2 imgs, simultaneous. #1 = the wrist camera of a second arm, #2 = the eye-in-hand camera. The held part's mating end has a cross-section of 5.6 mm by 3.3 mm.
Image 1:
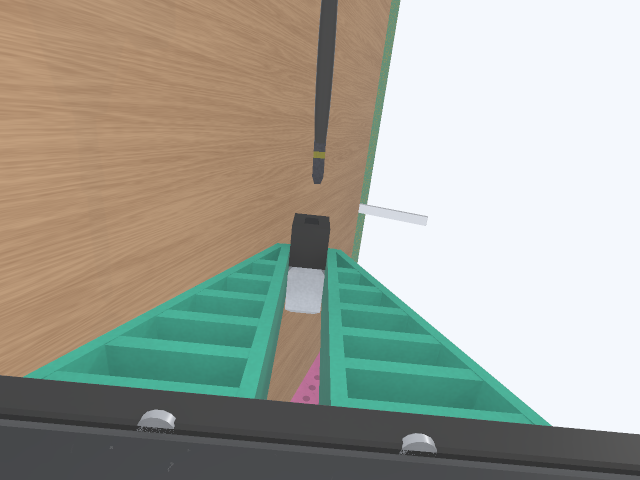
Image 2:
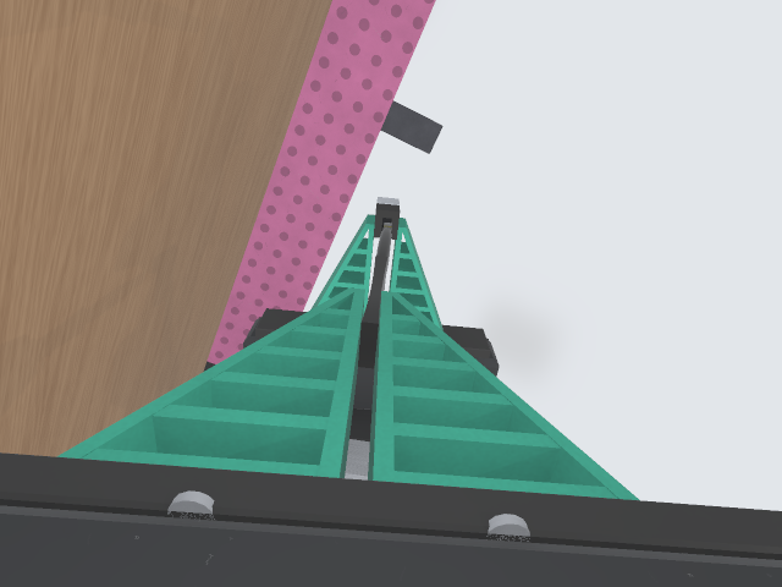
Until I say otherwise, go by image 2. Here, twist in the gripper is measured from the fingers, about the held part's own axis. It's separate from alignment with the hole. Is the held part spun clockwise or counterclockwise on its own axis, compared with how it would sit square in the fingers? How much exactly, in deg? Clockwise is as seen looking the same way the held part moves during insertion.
0 degrees

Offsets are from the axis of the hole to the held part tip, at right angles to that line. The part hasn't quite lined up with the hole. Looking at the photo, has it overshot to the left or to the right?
It has overshot to the right.

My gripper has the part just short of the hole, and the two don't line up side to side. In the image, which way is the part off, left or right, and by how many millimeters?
Right, 0.6 mm

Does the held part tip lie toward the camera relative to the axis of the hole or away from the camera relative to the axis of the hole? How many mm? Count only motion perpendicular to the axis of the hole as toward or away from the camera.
toward, 2.0 mm

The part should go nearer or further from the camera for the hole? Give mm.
Further, 2.0 mm.

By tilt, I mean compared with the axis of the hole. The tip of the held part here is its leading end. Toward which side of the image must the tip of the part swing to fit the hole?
Left

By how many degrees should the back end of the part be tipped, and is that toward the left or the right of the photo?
2°, toward the right.

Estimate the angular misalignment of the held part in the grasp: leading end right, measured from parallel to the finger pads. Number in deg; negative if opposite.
2
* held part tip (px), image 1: [317, 183]
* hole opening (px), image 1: [311, 220]
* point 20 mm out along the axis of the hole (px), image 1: [318, 154]
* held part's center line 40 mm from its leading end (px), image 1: [327, 32]
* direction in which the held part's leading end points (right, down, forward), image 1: [-0.07, 0.94, 0.34]
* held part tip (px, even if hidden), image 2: [387, 227]
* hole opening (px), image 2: [386, 224]
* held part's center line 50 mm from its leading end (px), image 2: [381, 267]
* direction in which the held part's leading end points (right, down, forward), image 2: [0.04, -0.40, 0.91]
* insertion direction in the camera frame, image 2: [0.00, -0.41, 0.91]
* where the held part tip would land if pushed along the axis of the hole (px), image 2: [388, 220]
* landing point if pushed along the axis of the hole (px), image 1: [313, 219]
